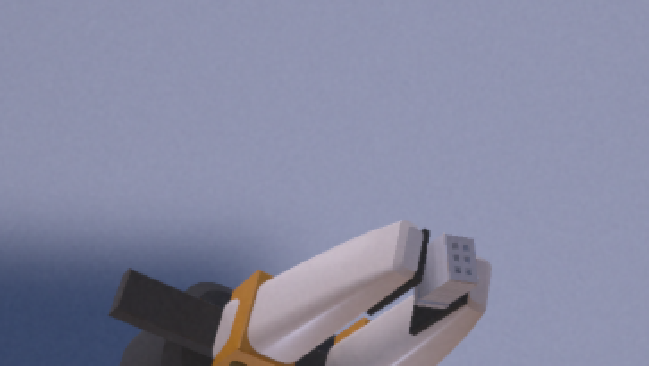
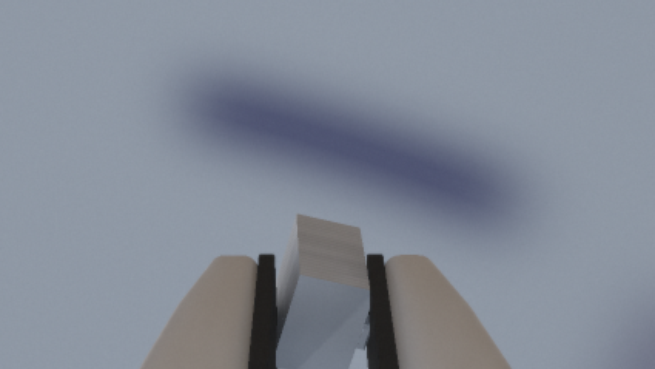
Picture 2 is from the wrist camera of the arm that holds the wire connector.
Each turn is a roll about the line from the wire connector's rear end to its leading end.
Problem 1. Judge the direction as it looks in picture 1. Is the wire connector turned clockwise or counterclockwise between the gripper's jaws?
Counterclockwise
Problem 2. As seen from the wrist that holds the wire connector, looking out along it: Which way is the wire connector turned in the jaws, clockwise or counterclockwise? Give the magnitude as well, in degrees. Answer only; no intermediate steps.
16° clockwise
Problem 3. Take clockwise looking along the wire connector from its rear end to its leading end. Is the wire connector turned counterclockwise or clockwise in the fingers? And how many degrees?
16° clockwise
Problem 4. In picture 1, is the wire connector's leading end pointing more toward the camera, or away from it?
Toward
